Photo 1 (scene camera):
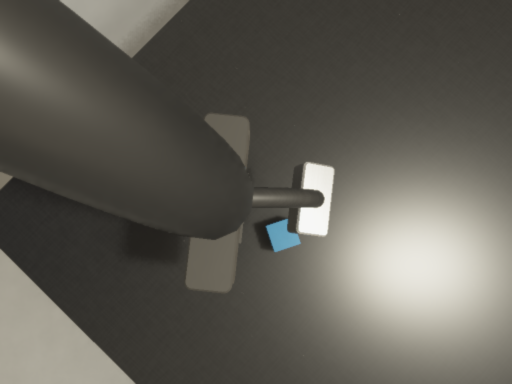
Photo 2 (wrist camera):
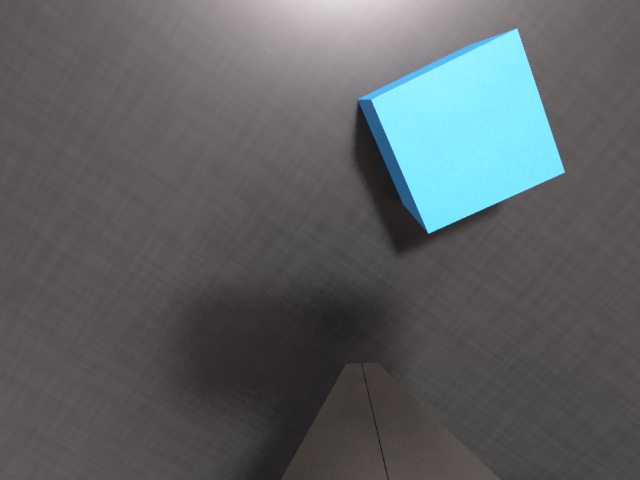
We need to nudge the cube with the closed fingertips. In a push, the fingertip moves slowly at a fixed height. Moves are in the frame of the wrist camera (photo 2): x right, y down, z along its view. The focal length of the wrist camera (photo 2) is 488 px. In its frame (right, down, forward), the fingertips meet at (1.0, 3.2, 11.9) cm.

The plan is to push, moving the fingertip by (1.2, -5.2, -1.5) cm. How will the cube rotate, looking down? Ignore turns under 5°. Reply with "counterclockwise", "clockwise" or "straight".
clockwise

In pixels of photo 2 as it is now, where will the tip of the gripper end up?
(425, 147)
